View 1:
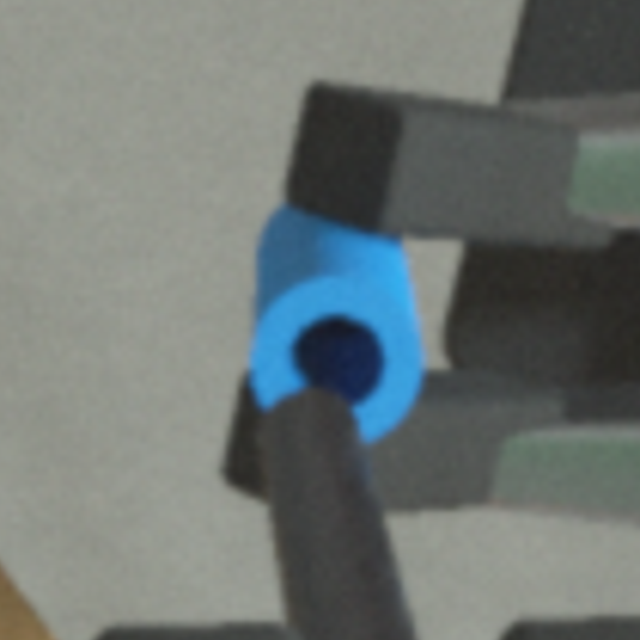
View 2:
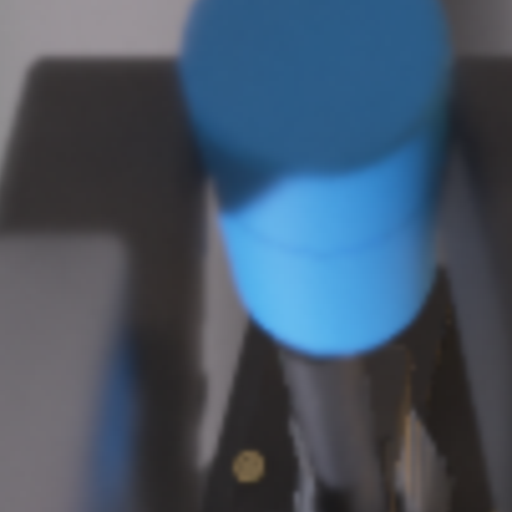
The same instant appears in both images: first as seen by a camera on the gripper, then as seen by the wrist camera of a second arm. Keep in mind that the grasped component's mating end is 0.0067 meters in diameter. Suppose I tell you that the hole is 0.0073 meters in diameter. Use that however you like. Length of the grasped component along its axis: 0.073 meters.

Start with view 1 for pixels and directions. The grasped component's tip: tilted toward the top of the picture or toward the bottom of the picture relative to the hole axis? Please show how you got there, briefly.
Tip at (308, 434)
30 mm back along its center line: (346, 609)
If it were straight, that would be at (312, 585)
The difference has a component of 24.2 px toward the bottom of the picture
At about 17.85 px/mm, that's 24.2 / 17.85 = 1.4 mm
Its tail end leans asin(1.4 / 30) = 3° that way, so its tip points toward the top of the picture
Final answer: Up
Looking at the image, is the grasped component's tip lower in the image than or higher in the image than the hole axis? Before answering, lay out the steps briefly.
Tip at (308, 434), hole at (336, 362)
Gap along the axis ≈ 30.5 mm
Pushed straight in, it lands at (305, 323)
Its miss has a component of 38.9 px toward the top of the picture
Scale that way ≈ 13.37 px/mm
Offset = 38.9 / 13.37 = 2.9 mm
Final answer: Higher
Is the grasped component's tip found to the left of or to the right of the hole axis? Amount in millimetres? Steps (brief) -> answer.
Tip at (308, 434), hole at (336, 362)
Gap along the axis ≈ 30.5 mm
Pushed straight in, it lands at (305, 323)
Its miss has a component of 31.4 px left
Scale that way ≈ 13.4 px/mm
Offset = 31.4 / 13.4 = 2.3 mm
Final answer: Left, 2.3 mm
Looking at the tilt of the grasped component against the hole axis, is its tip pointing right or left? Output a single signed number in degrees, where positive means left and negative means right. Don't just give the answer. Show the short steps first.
Tip at (308, 434)
30 mm back along its center line: (346, 609)
If it were straight, that would be at (312, 585)
The difference has a component of 34.2 px right
At about 18.61 px/mm, that's 34.2 / 18.61 = 1.8 mm
Its tail end leans asin(1.8 / 30) = 3° that way, so its tip points left
Final answer: 3
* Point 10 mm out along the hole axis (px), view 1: (339, 397)
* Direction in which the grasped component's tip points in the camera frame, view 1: [-0.05, -0.44, 0.90]
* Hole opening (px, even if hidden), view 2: (334, 254)
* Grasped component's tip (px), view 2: (313, 320)
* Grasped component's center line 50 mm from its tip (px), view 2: (346, 472)
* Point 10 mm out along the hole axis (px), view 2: (338, 292)
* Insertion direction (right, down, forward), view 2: [-0.06, -0.29, -0.96]
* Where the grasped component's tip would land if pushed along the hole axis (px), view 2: (297, 211)
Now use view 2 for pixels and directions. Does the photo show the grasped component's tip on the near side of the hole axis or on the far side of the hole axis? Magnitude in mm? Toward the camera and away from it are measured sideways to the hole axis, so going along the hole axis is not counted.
Far side, 3.2 mm
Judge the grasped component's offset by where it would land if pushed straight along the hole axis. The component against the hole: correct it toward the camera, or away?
toward the camera
